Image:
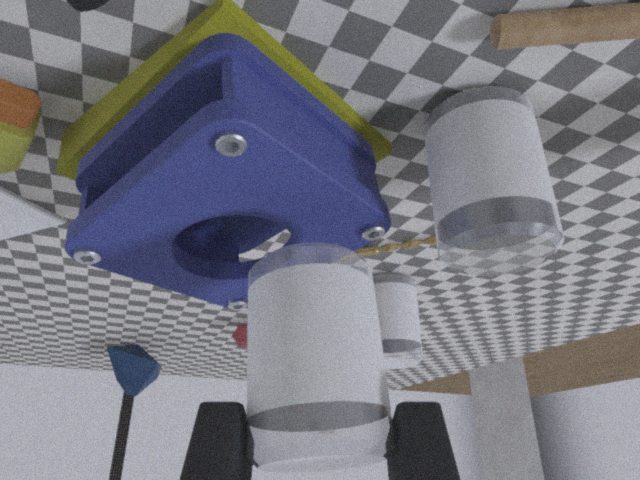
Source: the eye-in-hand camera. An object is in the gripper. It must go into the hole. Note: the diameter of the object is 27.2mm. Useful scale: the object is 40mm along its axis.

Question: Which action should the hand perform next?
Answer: Swing the object's rear end 4° to the right, pivoting on its leading end. Move the object 17 mm to the left and 9 mm further from the camera. Then push it straight in.
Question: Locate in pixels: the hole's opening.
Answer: [234, 250]
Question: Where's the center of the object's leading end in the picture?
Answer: [309, 268]
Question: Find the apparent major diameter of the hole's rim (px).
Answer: 124 px
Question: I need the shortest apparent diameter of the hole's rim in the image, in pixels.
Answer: 64 px
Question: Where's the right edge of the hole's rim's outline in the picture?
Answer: [294, 244]
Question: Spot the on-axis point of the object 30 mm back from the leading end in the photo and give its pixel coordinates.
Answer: [318, 407]
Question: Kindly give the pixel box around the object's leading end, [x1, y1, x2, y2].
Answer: [257, 242, 361, 290]
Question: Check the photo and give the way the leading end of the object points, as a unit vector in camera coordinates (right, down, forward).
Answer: [-0.07, -0.86, 0.51]
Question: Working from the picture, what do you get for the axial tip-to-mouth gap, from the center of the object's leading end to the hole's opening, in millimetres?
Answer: 12 mm
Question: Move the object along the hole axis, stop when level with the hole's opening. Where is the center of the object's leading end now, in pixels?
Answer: [303, 223]
